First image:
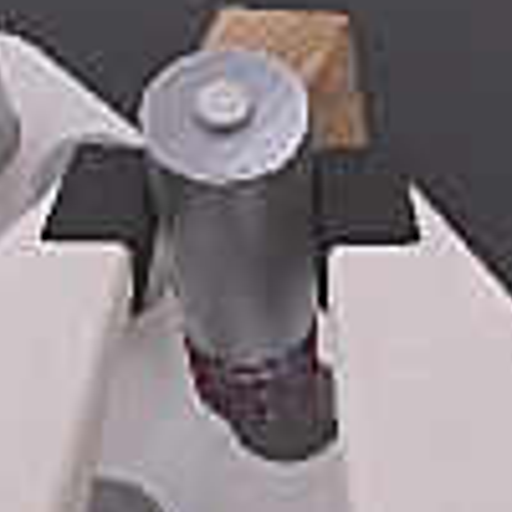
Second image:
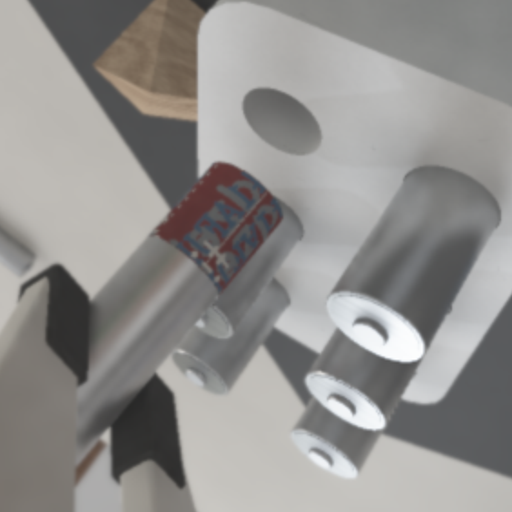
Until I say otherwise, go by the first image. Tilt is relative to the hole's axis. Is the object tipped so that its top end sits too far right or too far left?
left
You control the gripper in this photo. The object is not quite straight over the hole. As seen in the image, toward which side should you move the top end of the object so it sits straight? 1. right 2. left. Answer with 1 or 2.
1
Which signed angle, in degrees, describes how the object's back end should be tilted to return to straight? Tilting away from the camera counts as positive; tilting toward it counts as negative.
-9°
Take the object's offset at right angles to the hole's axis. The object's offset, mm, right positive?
-3 mm
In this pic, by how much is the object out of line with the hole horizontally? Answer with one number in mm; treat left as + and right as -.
+3 mm
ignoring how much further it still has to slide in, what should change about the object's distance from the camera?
make it closer
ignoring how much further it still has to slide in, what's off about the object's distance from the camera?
it's too far
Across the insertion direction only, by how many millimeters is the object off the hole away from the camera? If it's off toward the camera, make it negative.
+1 mm
